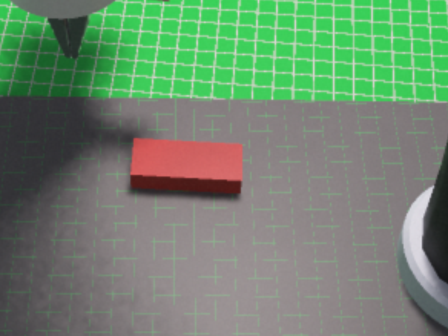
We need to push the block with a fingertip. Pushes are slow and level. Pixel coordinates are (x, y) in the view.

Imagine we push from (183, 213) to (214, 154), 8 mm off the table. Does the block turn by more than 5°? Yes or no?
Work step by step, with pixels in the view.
In the view, it goes mostly up.
The center of mass is at (186, 165).
The push's line passes right of the center of mass.
Pushing up, right of the center of mass, turns it counterclockwise.
Answer: Yes
